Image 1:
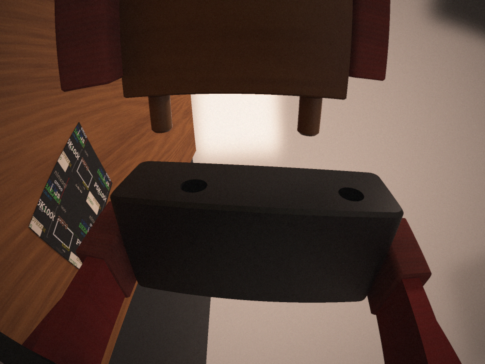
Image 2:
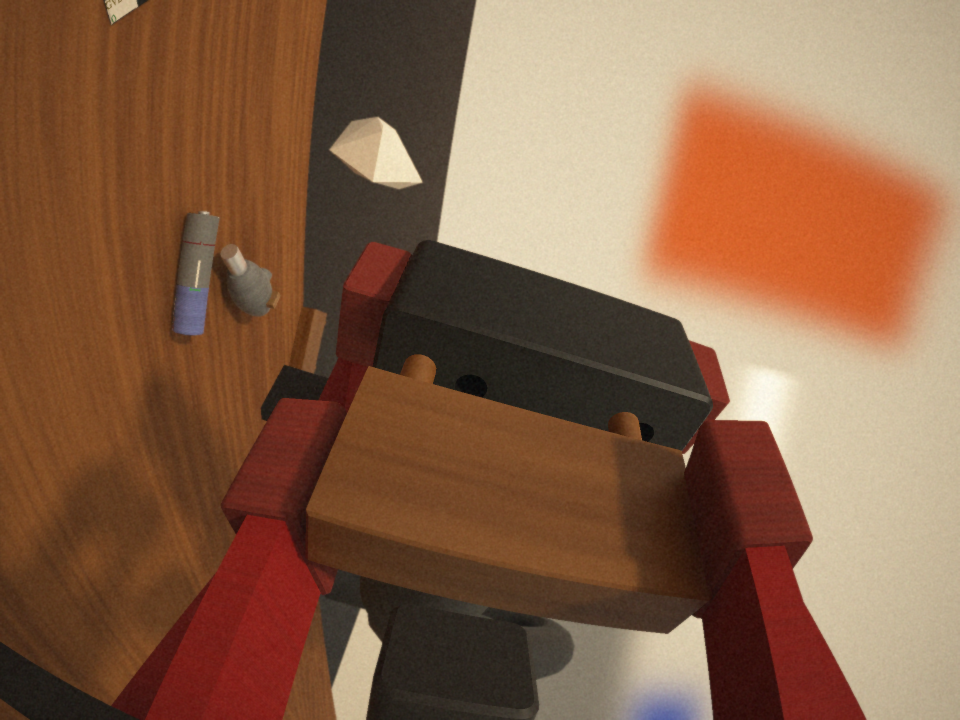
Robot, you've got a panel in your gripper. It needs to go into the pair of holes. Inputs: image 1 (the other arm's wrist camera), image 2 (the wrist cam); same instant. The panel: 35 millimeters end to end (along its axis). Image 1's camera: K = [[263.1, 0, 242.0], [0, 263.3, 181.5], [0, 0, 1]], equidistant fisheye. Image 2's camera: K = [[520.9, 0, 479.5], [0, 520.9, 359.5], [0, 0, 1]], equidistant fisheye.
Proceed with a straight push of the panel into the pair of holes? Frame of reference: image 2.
Not yet. Move the panel 6 mm right and 12 mm away from the camera. Then push it straight in.
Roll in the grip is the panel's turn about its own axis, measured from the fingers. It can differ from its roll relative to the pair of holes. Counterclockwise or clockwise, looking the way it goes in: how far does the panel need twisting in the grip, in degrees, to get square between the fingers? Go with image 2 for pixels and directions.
counterclockwise, 16 degrees
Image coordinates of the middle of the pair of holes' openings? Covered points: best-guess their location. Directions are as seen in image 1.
(273, 190)
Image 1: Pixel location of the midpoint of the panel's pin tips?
(233, 130)
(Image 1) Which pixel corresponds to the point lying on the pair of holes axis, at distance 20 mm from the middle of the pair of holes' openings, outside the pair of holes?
(280, 92)
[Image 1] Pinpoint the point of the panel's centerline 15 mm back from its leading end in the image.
(232, 64)
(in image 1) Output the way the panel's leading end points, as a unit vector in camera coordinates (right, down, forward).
[0.00, 0.88, 0.48]
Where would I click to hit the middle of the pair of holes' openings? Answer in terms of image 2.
(558, 412)
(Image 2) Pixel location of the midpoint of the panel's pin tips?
(525, 394)
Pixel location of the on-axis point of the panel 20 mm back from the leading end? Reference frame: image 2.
(518, 492)
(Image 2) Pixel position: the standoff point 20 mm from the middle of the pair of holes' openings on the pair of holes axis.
(560, 495)
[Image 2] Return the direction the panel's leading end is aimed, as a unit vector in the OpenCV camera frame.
[0.11, -0.58, 0.81]
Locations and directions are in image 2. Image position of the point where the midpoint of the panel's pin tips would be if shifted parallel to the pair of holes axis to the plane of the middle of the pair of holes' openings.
(526, 359)
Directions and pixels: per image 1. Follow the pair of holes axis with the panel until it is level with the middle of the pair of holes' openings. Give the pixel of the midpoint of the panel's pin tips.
(233, 168)
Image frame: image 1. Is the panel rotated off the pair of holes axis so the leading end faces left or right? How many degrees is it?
right, 1 deg
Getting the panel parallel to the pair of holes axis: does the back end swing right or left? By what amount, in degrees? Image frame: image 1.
right, 1 deg
